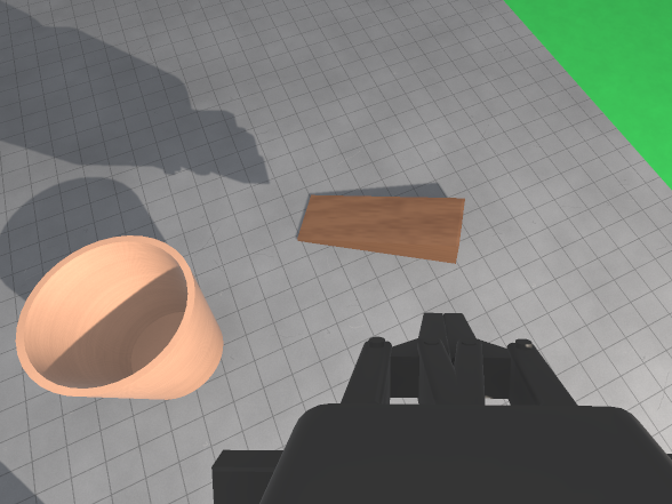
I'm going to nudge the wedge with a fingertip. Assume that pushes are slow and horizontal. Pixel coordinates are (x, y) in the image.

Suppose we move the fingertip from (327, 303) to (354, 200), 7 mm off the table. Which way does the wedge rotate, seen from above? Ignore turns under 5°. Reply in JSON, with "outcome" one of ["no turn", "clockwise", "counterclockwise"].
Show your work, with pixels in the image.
In the image, it goes mostly up.
The center of mass is at (401, 226).
The push's line passes left of the center of mass.
Pushing up, left of the center of mass, turns it clockwise.
Answer: {"outcome": "clockwise"}
